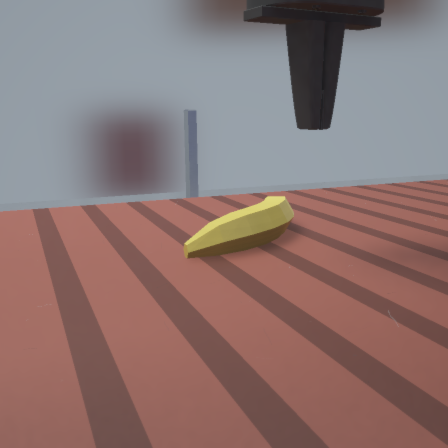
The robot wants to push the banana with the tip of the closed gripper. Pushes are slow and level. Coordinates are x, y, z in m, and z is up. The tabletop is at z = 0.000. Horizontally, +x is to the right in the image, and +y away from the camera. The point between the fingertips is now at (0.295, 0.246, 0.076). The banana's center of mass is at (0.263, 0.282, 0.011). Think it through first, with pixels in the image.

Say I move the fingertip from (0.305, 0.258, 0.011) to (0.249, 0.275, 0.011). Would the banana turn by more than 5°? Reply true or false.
Center of mass: (259, 221)
Path: (324, 227) to (239, 223)
Looking along the push, its line passes 0.011 m left of the center of mass.
Pushing on the left turns it clockwise.
Answer: true
